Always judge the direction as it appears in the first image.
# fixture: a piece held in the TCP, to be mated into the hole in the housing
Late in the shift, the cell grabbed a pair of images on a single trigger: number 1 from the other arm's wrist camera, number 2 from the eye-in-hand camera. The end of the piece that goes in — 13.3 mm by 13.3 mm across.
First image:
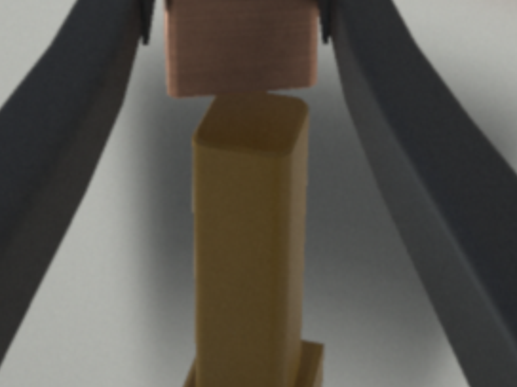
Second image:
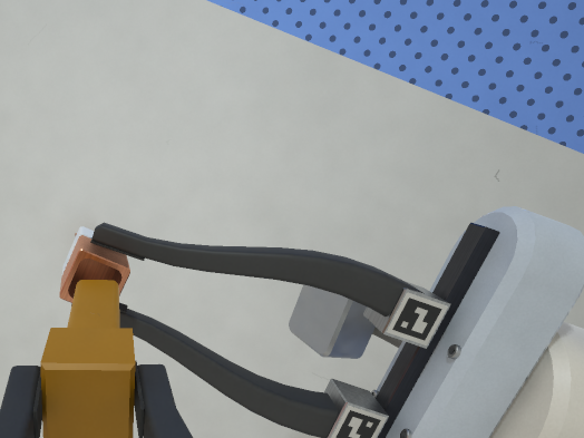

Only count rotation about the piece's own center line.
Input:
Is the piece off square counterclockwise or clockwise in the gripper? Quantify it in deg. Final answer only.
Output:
0 degrees
